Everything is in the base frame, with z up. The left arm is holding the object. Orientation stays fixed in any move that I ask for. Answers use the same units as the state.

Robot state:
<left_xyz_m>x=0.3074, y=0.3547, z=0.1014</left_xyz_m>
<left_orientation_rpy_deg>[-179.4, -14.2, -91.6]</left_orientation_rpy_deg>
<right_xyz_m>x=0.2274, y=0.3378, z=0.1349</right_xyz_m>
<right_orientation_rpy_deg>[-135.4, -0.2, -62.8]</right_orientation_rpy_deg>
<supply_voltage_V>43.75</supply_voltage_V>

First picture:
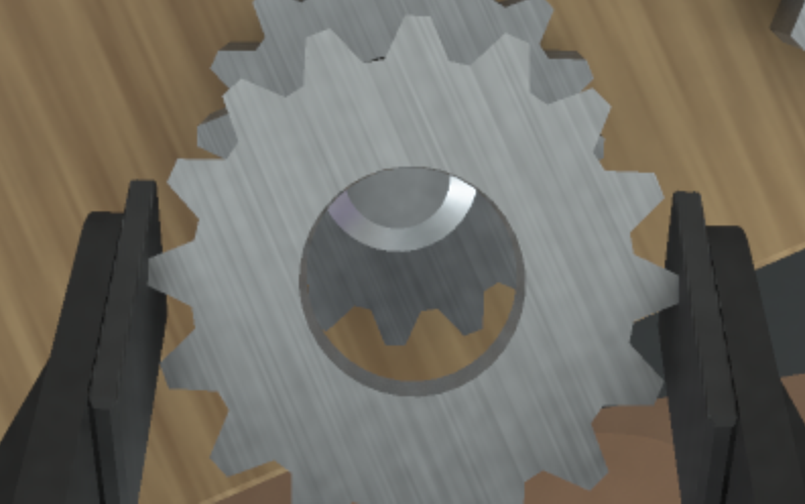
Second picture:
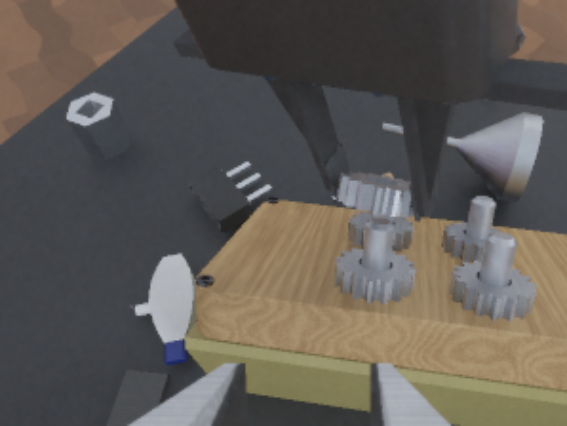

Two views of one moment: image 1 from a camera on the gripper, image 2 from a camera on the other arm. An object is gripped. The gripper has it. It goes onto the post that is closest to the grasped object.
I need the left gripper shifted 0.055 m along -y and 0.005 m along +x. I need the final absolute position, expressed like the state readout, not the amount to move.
x=0.3124, y=0.2997, z=0.1014
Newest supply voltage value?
43.75 V
